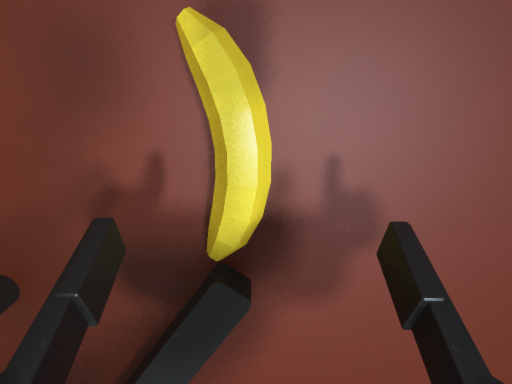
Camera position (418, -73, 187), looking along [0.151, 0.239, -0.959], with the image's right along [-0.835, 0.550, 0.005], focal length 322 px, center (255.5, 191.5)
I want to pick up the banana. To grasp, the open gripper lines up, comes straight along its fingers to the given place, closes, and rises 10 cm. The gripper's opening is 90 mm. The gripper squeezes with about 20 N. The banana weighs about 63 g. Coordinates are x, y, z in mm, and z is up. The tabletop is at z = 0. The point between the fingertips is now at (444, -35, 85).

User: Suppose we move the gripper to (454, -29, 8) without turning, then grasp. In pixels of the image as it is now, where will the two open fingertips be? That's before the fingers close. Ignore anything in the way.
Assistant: (165, 197) and (320, 199)

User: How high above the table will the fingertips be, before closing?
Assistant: 8 mm

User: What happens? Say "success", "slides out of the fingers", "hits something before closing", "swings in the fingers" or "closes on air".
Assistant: success

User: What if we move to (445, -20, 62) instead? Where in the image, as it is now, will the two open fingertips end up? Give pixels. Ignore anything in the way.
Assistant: (161, 240) and (373, 243)
